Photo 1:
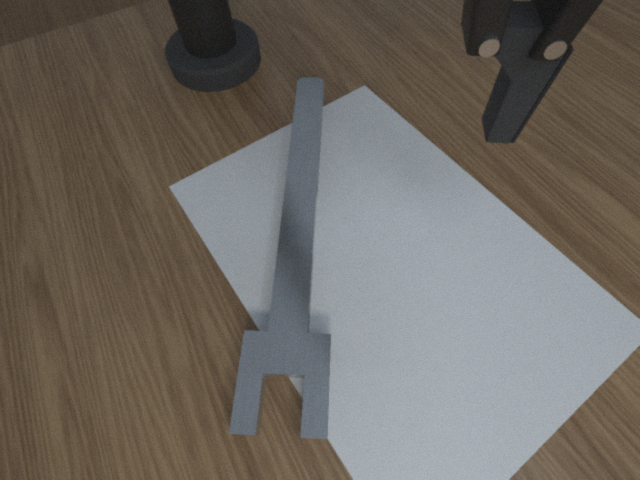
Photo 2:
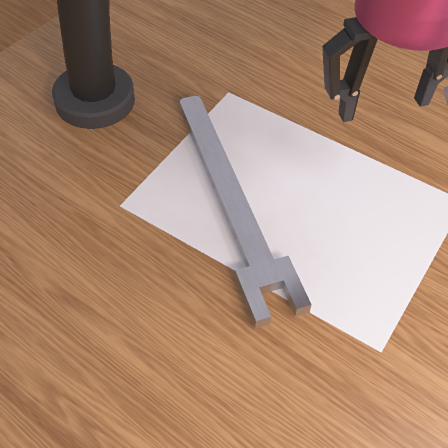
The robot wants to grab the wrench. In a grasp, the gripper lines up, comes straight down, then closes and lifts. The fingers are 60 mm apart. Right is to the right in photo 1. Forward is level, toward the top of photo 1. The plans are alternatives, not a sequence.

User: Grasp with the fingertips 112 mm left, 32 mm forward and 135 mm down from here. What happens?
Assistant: It's held firmly, and lifts cleanly.

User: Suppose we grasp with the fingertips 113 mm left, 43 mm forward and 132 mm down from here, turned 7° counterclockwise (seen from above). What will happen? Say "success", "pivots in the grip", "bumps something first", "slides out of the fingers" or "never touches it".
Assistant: success

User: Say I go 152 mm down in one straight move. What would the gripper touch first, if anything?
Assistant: The table

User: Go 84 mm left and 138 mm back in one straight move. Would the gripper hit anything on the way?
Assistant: No

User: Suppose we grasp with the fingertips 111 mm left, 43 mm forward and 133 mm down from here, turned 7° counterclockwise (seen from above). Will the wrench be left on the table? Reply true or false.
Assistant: false

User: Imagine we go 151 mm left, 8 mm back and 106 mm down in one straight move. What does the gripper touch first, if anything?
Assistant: Nothing
